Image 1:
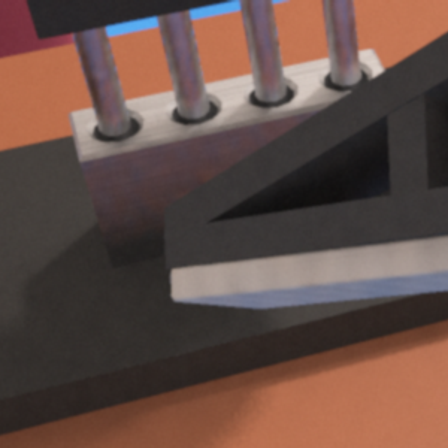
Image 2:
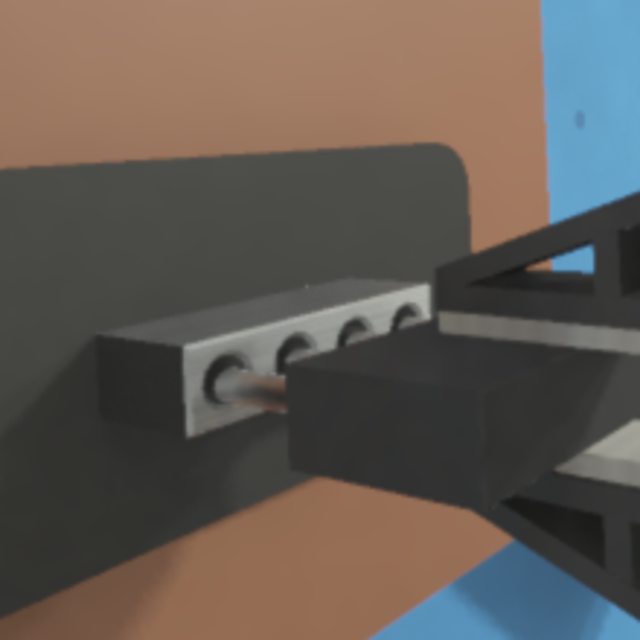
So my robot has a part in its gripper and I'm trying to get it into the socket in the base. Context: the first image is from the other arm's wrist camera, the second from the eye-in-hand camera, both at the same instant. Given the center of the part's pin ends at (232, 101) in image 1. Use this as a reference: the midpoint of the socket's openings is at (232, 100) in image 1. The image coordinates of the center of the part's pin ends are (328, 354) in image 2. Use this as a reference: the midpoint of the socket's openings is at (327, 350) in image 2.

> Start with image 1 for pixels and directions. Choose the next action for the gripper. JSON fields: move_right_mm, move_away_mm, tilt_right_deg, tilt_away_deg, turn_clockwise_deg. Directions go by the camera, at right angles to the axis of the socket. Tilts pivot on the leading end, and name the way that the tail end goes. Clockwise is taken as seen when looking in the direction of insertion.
{"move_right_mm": 0.0, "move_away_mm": 0.4, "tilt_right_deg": 0, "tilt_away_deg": 0, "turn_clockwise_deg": 0}
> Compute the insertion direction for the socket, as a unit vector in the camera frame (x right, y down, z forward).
[0.02, 0.65, 0.76]
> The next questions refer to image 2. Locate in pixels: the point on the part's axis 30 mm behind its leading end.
(560, 384)
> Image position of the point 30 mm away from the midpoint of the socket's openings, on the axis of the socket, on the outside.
(559, 379)
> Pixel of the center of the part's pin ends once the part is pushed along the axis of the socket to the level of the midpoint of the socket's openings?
(327, 354)
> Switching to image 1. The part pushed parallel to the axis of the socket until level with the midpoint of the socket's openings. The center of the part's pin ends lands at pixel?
(233, 102)
